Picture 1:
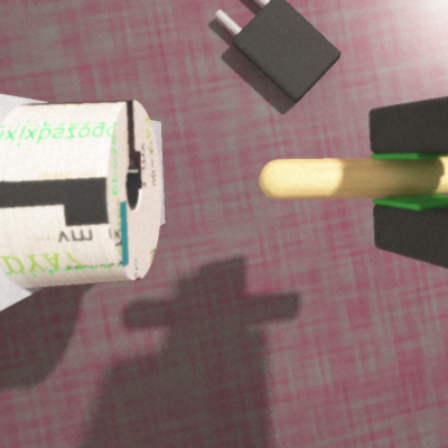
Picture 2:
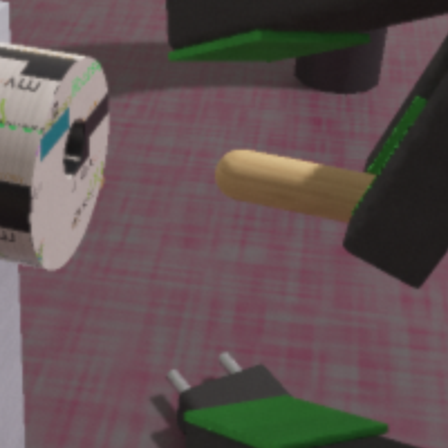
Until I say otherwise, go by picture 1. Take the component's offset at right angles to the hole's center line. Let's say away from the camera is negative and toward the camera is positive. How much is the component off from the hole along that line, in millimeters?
+0.9 mm
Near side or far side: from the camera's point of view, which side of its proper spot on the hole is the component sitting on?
Near side
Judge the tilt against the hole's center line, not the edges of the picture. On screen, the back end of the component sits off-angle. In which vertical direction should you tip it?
Up
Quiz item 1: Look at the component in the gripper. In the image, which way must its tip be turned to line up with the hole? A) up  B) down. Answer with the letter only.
B
